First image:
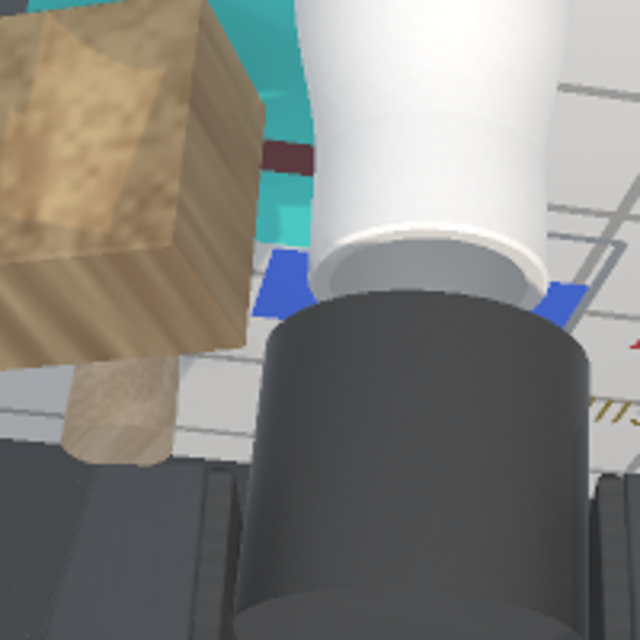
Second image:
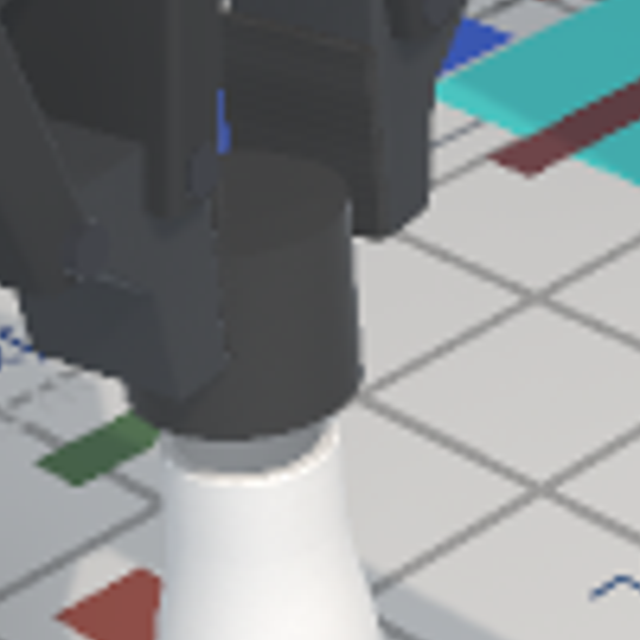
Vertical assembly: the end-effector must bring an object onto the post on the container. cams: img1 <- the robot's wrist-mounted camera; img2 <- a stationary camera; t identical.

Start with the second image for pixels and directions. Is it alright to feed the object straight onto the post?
No. Swing the object's back end 3.4° toward the camera, pivoting on its leading end. Then guide it straight on.
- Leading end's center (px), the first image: [427, 358]
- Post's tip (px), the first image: [428, 286]
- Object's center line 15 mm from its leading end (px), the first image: [412, 589]
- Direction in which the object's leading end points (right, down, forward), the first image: [0.05, -0.78, 0.62]
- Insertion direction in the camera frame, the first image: [0.01, -0.76, 0.65]
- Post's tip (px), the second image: [248, 433]
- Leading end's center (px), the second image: [244, 383]
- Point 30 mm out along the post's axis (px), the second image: [221, 144]
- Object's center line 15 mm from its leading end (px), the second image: [229, 235]
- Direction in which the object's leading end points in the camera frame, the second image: [0.07, 0.88, 0.47]
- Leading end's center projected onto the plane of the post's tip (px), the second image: [248, 433]
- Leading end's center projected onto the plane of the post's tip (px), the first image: [428, 286]
